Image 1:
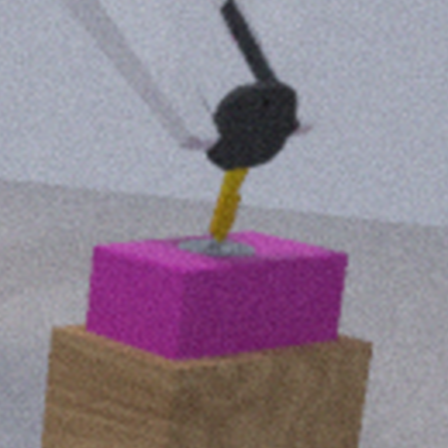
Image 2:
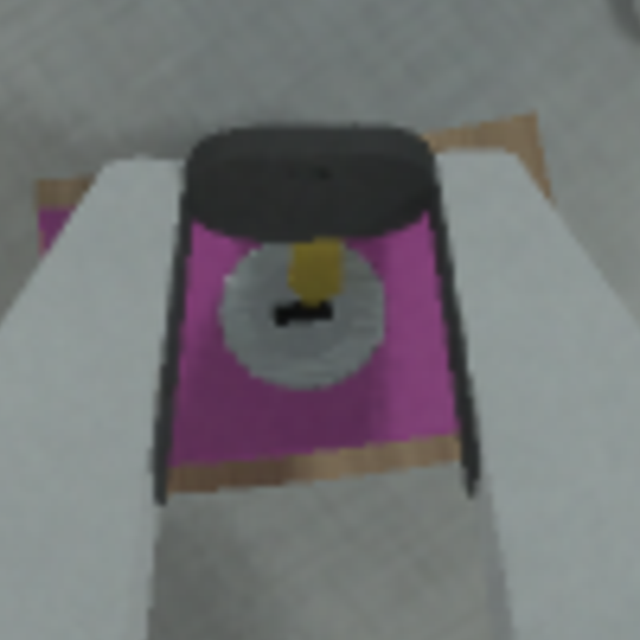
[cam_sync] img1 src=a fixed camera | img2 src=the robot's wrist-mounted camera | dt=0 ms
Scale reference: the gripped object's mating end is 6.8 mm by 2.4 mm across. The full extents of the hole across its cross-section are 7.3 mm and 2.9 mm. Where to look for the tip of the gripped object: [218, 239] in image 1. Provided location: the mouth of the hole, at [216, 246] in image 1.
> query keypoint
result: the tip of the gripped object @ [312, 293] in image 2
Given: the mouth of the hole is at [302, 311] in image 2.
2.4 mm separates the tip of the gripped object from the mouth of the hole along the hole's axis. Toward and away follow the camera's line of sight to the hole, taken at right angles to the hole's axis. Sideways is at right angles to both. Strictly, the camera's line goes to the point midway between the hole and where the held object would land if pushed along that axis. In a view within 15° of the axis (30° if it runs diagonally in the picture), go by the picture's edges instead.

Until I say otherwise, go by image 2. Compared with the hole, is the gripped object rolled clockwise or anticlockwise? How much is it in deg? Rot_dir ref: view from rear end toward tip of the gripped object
Can't tell exactly from this view: probably between 18 degrees clockwise and 12 degrees anticlockwise. I'd look again from closer, or from another side.

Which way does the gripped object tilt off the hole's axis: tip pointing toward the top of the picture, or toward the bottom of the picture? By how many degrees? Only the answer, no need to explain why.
down, 19 degrees

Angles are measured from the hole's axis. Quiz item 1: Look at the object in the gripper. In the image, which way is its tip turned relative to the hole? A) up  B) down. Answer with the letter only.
B

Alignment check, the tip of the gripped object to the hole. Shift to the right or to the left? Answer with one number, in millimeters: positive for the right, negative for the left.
-1.5

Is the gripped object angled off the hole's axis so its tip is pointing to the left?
yes

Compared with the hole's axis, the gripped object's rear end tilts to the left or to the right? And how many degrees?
right, 5 degrees

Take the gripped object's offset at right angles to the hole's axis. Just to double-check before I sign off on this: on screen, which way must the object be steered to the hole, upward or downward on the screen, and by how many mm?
Downward, 2.4 mm
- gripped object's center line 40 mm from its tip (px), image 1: [256, 110]
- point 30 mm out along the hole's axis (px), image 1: [228, 140]
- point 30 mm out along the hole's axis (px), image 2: [274, 314]
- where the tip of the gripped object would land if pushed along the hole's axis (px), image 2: [314, 293]
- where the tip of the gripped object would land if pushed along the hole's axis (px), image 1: [217, 248]

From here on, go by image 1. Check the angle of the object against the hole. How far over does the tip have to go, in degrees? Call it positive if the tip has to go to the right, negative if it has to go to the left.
+8°

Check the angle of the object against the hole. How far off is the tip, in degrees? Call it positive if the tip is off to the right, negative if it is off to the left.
-8°
